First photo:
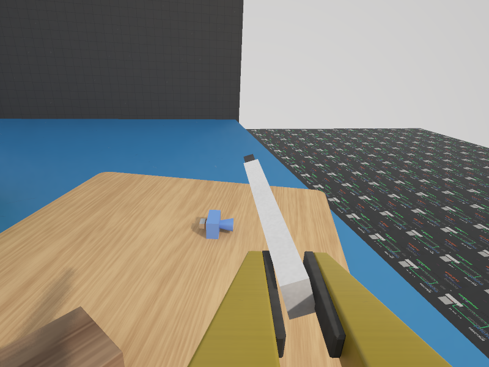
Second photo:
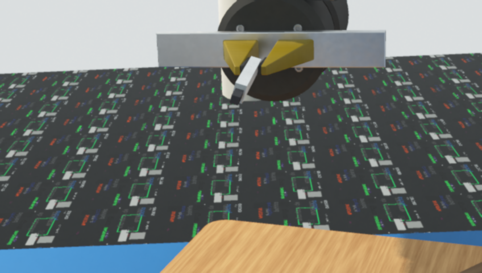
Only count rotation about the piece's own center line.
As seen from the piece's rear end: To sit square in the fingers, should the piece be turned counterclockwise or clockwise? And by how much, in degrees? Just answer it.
Clockwise, 18°
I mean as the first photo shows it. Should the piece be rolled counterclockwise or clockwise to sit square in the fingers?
Clockwise
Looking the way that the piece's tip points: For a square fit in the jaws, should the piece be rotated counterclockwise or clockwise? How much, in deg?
Clockwise, 18°
